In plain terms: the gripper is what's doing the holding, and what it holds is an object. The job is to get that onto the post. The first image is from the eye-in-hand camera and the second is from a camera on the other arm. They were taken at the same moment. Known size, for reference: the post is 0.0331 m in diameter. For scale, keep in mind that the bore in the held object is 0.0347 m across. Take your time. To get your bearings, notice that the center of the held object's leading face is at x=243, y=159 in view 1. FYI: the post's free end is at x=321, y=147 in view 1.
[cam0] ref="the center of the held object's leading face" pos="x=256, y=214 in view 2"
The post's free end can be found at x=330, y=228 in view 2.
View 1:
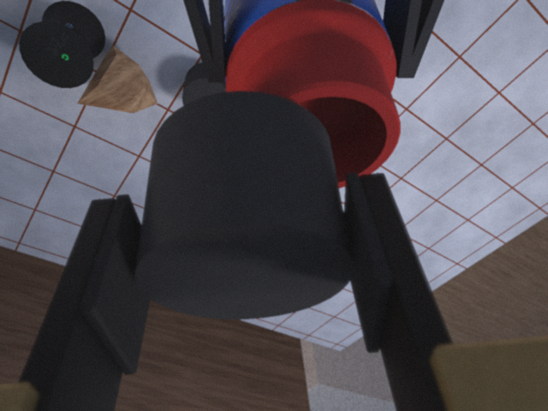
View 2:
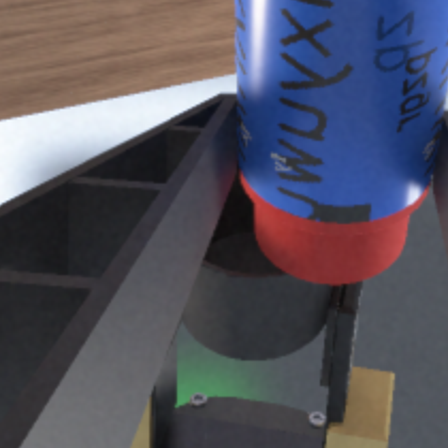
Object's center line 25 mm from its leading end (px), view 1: x=246, y=265

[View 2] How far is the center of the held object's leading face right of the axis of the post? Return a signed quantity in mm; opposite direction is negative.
-16

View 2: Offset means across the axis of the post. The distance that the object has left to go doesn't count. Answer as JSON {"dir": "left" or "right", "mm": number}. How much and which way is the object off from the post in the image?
{"dir": "left", "mm": 16}

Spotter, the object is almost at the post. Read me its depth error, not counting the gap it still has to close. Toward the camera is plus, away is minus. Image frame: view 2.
-4 mm
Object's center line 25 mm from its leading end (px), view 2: x=255, y=288
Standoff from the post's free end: 0 mm
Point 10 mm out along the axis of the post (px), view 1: x=328, y=185
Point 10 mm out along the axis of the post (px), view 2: x=327, y=259
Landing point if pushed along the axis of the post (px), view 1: x=243, y=158
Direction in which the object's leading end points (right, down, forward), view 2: [0.06, -0.77, -0.64]
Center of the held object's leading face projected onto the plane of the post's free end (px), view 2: x=256, y=213
